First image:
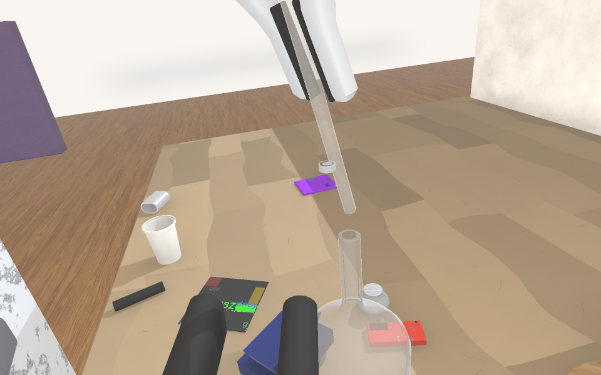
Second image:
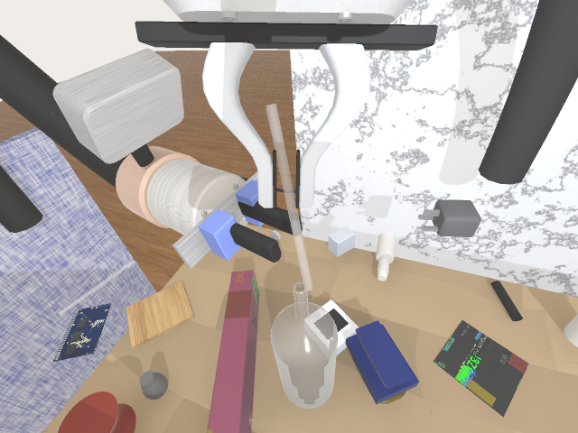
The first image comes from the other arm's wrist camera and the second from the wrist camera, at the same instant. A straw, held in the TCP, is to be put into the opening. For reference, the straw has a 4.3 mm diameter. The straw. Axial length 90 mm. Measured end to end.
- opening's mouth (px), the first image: (349, 234)
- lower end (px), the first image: (350, 209)
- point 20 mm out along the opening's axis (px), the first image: (346, 183)
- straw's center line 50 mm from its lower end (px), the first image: (314, 86)
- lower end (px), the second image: (308, 288)
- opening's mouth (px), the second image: (299, 287)
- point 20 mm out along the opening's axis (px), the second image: (297, 264)
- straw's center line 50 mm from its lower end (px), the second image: (290, 198)
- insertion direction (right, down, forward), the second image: [0.08, 0.75, 0.66]
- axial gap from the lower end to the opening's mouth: 6.2 mm
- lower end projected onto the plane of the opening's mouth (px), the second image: (309, 294)
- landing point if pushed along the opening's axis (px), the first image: (350, 224)

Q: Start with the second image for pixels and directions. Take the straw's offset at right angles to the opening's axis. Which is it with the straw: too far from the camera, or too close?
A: Too close to the camera, 5.0 mm.

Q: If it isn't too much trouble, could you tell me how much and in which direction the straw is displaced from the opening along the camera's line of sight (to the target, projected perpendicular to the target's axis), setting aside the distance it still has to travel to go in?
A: 5.0 mm toward the camera

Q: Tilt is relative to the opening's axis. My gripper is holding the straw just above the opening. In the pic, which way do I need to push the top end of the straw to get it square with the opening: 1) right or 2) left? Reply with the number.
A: 1

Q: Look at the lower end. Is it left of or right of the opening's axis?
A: right

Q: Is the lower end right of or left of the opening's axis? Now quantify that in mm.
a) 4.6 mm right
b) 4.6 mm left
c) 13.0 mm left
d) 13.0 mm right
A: a

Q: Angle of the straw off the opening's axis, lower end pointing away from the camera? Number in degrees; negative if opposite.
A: -19

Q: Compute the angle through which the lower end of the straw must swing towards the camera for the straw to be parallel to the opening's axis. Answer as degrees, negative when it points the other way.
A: -19
